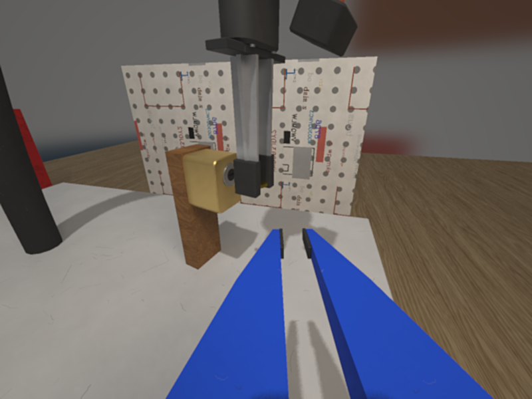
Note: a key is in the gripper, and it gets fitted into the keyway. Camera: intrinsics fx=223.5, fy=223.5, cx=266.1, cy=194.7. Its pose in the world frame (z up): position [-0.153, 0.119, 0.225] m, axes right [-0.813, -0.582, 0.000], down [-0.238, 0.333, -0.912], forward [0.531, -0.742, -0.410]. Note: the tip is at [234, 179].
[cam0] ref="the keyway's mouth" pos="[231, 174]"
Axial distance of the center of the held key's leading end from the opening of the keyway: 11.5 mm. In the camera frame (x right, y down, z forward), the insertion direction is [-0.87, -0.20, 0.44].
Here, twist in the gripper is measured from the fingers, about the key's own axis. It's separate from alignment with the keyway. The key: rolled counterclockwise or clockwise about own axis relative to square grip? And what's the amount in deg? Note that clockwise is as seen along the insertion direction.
Unclear from this view: somewhere between 22 deg clockwise and 31 deg counterclockwise. I'd look again from closer, or from another side.
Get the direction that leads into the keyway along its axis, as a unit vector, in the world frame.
[0.99, 0.11, 0.00]
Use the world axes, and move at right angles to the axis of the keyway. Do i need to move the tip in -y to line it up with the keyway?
yes
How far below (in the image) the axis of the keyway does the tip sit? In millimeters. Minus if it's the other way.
+4.5
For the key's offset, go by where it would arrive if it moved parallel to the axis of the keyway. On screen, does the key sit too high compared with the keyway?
No
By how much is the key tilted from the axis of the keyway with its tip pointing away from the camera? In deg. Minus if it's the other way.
0
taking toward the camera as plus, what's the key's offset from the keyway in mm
+8.1 mm
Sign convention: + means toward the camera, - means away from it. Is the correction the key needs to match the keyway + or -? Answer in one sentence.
The correction is -.
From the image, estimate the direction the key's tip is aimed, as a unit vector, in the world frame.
[0.99, 0.12, 0.00]
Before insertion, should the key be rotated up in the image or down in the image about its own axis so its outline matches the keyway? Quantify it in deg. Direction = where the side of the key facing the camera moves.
Unclear from this view: probably between 22 deg up and 31 deg down. A closer look or another angle would help.
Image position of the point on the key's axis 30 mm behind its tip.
[258, 184]
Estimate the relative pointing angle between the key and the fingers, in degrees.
90 deg
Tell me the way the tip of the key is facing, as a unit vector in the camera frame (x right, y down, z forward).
[-0.88, -0.20, 0.44]
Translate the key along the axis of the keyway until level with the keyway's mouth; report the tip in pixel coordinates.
[226, 177]
